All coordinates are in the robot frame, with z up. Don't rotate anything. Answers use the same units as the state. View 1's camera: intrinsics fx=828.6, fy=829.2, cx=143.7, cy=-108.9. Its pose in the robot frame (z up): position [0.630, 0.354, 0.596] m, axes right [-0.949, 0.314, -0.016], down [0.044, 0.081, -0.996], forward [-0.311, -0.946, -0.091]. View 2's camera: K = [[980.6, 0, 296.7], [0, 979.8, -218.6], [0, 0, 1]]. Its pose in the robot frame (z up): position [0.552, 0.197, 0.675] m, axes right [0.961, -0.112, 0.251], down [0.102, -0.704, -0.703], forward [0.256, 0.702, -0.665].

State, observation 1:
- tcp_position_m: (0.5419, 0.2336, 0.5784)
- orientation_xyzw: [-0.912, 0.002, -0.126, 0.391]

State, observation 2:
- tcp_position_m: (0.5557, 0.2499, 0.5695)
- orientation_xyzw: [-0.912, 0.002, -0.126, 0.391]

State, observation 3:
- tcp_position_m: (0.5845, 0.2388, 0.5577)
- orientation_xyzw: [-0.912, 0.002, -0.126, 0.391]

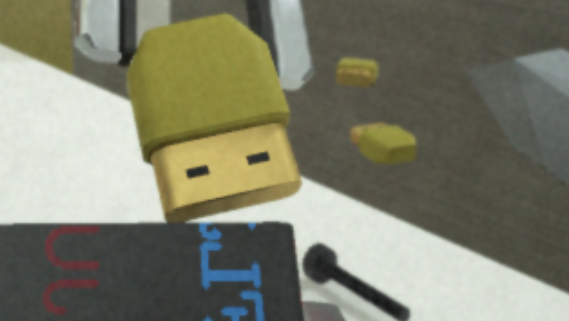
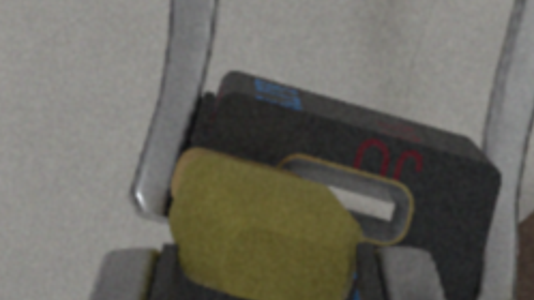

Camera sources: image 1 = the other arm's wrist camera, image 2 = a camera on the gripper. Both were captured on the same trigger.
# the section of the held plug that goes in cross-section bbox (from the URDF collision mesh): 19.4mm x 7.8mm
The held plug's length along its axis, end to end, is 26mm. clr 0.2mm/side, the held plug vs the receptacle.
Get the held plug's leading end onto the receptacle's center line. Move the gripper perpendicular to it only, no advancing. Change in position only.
(0.0145, -0.0038, 0.0008)
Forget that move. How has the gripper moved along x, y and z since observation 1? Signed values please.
(0.0426, 0.0052, -0.0207)
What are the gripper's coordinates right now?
(0.5845, 0.2388, 0.5577)
